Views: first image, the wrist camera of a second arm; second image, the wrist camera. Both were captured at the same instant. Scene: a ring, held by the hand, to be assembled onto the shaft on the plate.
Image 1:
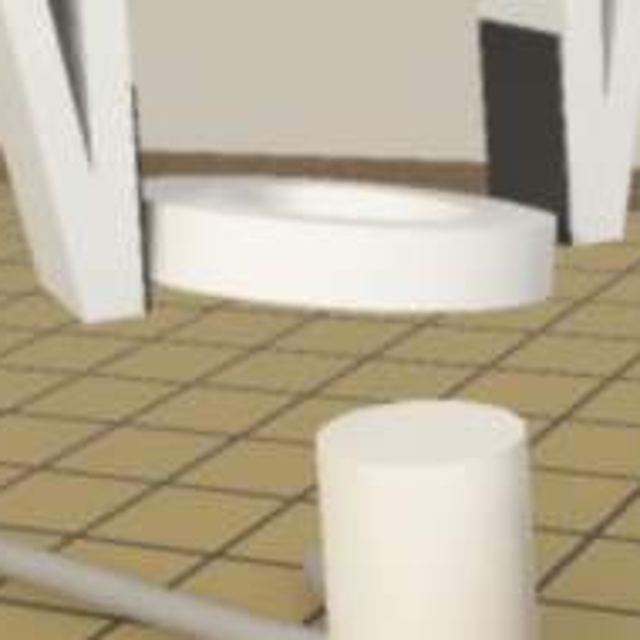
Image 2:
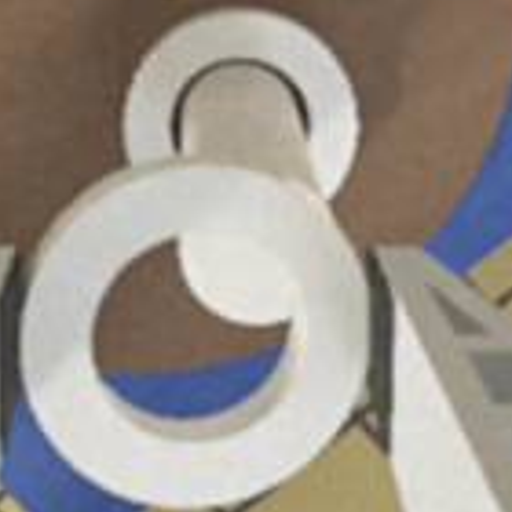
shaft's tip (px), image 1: (420, 432)
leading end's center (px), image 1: (332, 277)
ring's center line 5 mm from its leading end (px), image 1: (337, 210)
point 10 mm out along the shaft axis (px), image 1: (412, 305)
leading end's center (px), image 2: (189, 319)
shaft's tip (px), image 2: (259, 249)
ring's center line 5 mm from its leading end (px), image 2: (198, 336)
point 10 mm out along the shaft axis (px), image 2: (264, 281)
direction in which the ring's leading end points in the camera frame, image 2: [-0.17, -0.13, 0.98]
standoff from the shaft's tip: 14 mm
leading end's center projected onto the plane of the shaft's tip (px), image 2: (189, 272)
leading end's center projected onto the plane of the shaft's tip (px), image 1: (344, 457)
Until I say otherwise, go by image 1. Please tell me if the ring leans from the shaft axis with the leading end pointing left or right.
left
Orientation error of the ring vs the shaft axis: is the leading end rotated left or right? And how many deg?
left, 8°
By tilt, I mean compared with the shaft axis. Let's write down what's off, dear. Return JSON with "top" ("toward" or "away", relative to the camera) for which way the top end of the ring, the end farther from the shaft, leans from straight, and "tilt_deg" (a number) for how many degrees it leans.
{"top": "away", "tilt_deg": 6}
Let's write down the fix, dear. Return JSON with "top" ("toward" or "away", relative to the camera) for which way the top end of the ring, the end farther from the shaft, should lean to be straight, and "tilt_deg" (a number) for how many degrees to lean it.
{"top": "toward", "tilt_deg": 6}
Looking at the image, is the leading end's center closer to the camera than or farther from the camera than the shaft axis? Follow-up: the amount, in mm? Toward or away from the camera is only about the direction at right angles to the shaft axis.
closer, 5 mm
